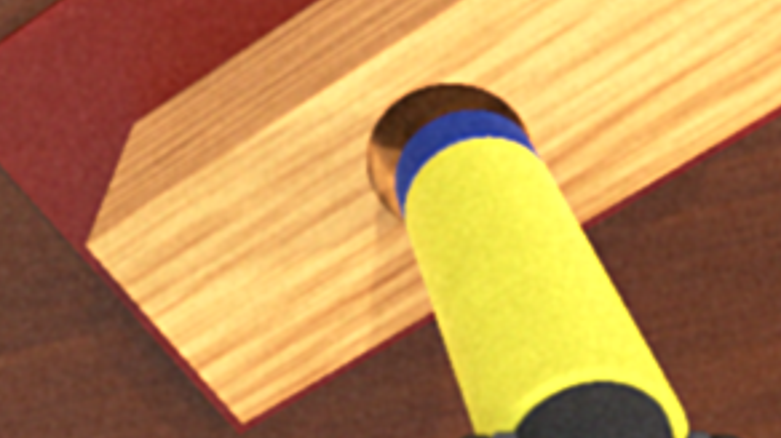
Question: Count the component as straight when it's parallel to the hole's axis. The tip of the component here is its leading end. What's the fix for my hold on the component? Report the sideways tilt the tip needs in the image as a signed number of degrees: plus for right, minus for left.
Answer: 8°

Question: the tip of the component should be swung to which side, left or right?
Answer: right

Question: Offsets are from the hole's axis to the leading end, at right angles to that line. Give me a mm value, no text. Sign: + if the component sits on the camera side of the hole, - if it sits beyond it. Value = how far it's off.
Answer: 1.9

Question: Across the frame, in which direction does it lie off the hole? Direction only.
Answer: right

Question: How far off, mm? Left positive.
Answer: -1.7 mm
